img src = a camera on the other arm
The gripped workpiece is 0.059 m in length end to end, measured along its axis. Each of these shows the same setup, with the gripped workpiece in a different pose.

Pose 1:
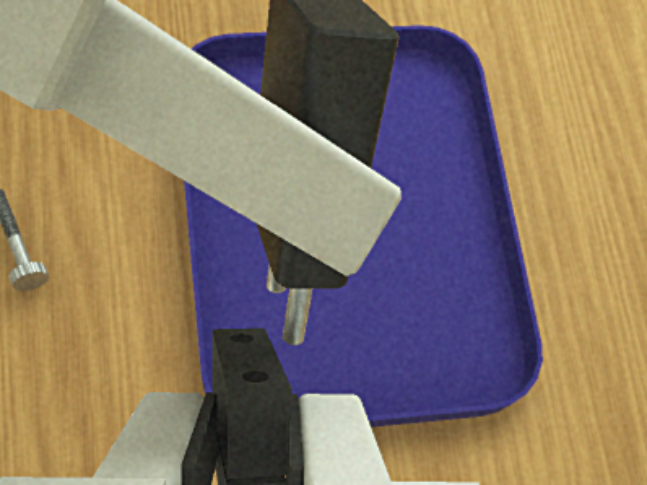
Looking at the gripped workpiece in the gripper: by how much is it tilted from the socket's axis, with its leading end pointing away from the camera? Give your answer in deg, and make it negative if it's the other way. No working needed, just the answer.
14.5

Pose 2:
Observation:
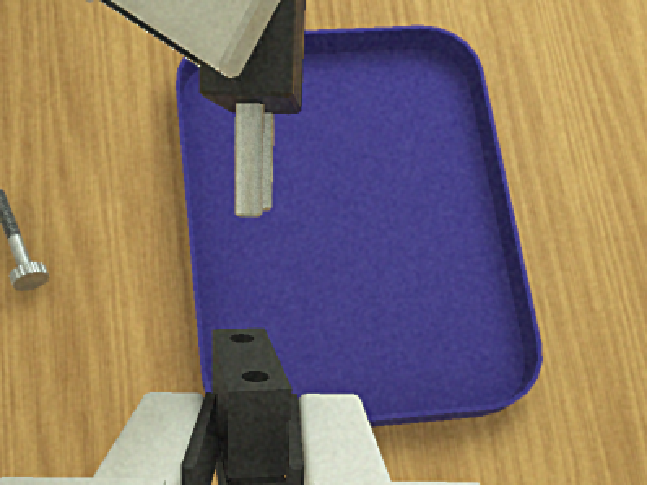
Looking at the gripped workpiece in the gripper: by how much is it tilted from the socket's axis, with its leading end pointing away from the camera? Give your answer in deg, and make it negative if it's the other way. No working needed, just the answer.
-8.1

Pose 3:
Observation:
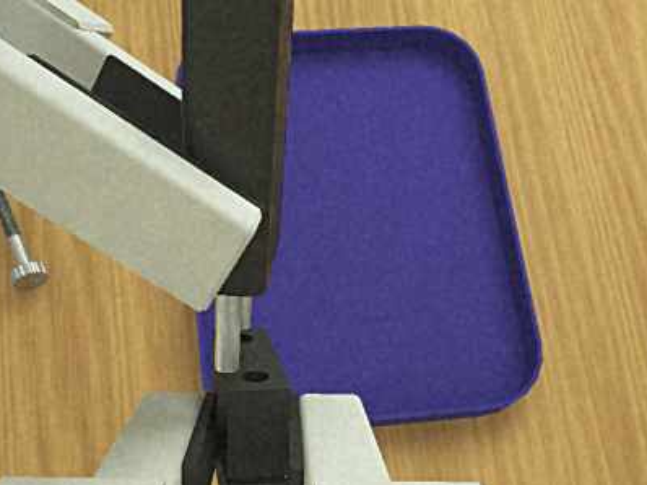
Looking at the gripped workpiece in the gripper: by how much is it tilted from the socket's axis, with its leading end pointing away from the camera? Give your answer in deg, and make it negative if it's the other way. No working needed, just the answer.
2.9

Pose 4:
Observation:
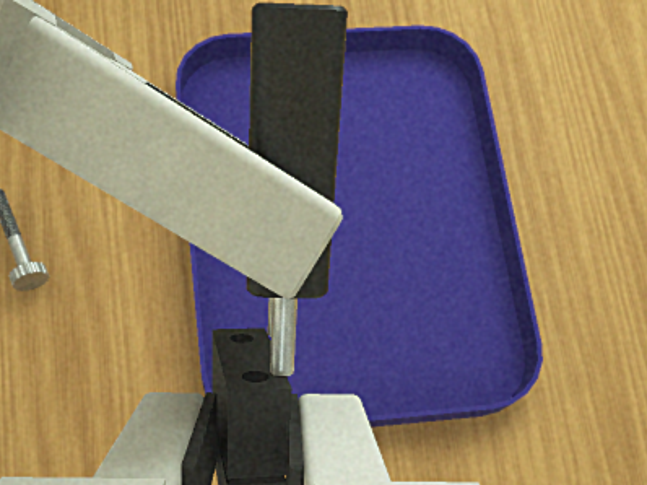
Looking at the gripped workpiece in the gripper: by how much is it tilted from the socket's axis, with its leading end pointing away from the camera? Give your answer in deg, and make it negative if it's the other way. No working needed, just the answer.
0.0

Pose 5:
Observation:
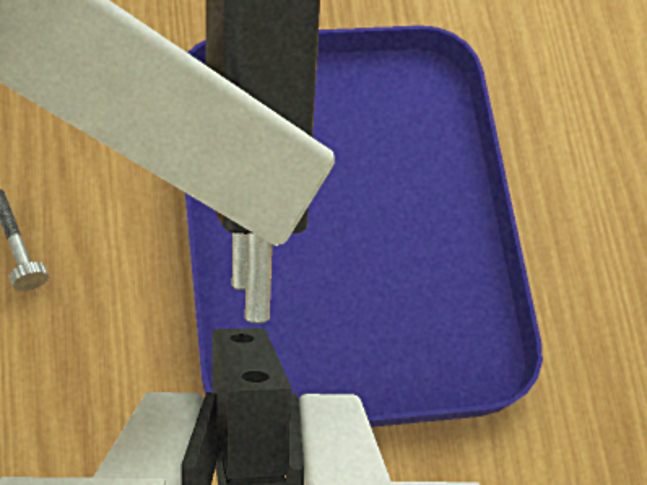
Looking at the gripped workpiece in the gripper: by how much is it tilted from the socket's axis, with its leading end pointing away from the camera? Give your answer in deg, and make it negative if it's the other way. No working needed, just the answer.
0.0

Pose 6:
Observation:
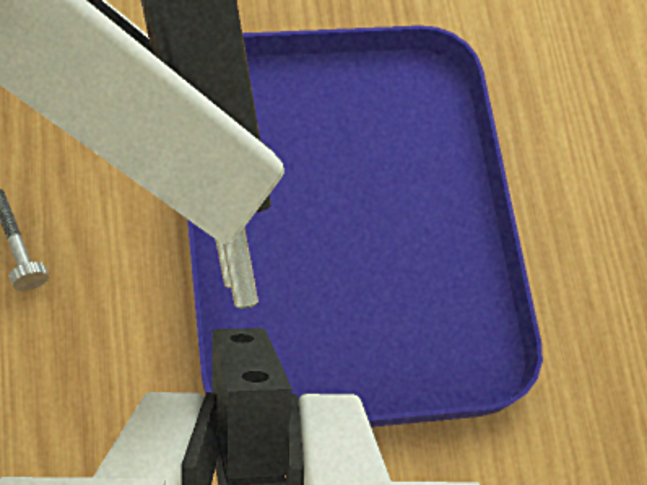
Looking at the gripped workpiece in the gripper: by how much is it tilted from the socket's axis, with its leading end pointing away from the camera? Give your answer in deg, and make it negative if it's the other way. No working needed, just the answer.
-4.6
